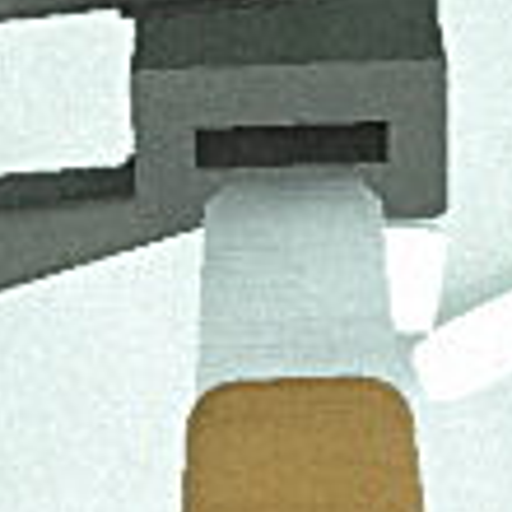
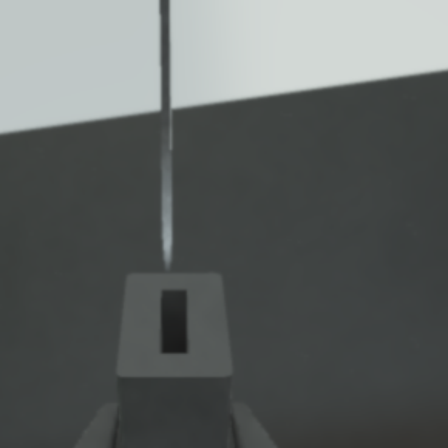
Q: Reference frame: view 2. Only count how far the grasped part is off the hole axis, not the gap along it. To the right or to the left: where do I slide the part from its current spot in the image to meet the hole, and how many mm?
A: To the right, 1.0 mm
